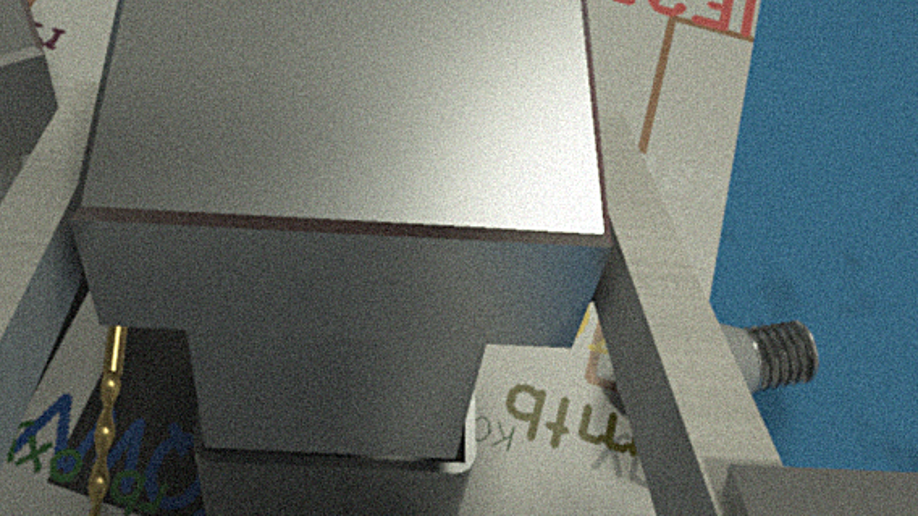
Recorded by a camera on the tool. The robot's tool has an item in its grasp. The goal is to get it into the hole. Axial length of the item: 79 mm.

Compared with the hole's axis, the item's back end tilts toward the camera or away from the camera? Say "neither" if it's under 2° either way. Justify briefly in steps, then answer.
If it were straight, the item would be seen about 26° from end-on
It's seen about 26° from end-on
Its back end leans 26 - 26 = 0°
So: neither
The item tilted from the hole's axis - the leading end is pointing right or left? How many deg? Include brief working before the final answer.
Leading end at [336, 341]
50 mm back along its center line: [346, 167]
If it were straight, that would be at [346, 167]
The difference has a component of 0.1 px left
At about 7.78 px/mm, that's 0.1 / 7.78 = 0.0 mm
Its back end leans asin(0.0 / 50) = 0° that way
So: 0°
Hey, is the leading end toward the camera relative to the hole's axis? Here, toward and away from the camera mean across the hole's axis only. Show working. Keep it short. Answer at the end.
Leading end at [336, 341], hole at [341, 336]
Gap along the axis ≈ 2.4 mm
Pushed straight in, it lands at [336, 348]
Its miss has a component of 12.0 px toward the camera
Scale that way ≈ 5.66 px/mm
Offset = 12.0 / 5.66 = 2.1 mm
So: yes
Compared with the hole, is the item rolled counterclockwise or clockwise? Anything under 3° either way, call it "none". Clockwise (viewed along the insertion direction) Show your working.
Across its leading end, its midline runs from [227, 336] to [446, 346]
Matched to the hole, that would run from [227, 336] to [446, 346]
So it's rolled about 0°
So: none
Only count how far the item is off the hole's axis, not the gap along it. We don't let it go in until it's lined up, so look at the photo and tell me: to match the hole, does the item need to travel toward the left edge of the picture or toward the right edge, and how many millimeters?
Toward the right edge, 0.6 mm
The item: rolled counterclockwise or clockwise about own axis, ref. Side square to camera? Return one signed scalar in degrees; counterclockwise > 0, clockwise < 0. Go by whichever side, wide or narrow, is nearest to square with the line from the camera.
0
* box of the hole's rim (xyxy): [202, 223, 465, 463]
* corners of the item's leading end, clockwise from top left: [238, 240], [445, 251], [446, 453], [214, 442]
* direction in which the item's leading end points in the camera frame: [-0.06, 0.62, 0.79]
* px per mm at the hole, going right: 6.1
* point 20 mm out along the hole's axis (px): [344, 276]
